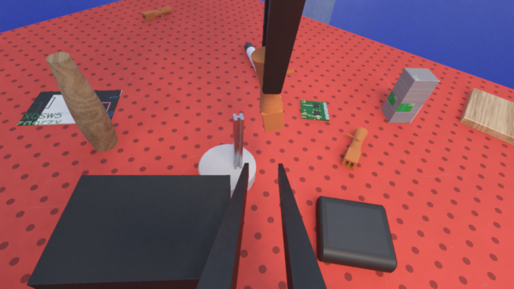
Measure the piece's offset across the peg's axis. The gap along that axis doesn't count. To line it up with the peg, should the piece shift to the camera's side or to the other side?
the other side
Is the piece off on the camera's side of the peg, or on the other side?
the camera's side
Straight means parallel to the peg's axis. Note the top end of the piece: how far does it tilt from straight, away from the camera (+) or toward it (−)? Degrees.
-7°
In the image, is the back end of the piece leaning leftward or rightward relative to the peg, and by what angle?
Leftward, 11°
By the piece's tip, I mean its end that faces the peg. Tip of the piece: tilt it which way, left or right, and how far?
11° to the left
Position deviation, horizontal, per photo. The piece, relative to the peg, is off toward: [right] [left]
Right
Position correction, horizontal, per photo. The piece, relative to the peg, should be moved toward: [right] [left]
Left
